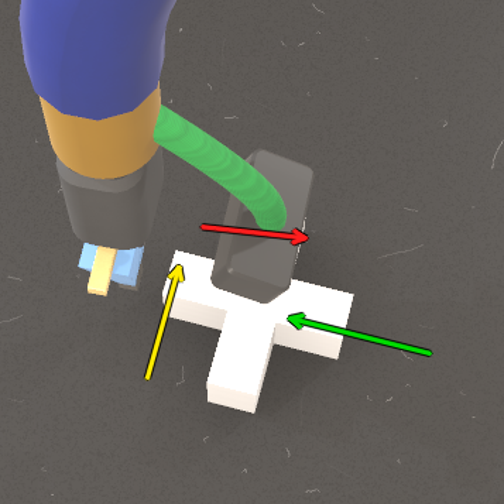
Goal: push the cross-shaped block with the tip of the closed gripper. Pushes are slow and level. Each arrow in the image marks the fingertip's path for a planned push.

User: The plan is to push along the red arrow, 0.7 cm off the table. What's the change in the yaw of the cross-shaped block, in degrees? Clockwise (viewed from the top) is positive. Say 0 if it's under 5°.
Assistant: 30
